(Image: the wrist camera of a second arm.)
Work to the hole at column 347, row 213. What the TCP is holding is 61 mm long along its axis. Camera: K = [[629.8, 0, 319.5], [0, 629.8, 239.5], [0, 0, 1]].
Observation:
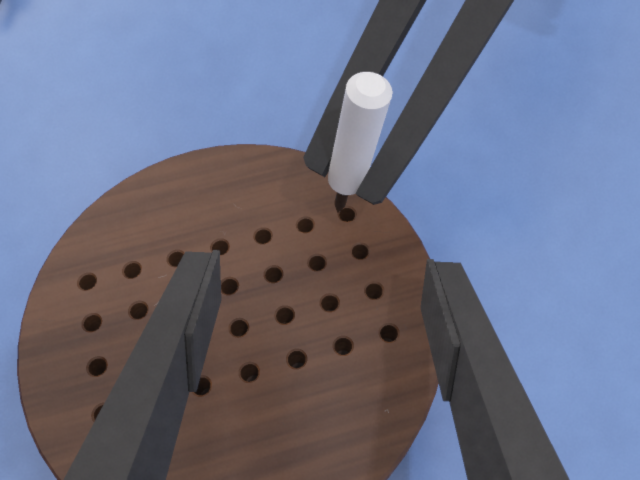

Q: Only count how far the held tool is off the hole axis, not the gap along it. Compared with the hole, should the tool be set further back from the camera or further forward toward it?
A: Further back
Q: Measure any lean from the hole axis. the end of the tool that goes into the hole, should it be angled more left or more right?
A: right
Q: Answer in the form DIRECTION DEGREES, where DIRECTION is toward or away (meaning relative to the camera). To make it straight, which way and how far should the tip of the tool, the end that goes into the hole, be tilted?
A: toward 2
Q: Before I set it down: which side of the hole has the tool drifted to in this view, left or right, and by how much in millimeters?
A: Left, 3.0 millimeters
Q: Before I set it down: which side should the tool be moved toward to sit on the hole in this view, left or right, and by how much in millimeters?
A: Right, 3.0 millimeters
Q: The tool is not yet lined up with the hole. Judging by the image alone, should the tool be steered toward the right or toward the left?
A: Toward the right
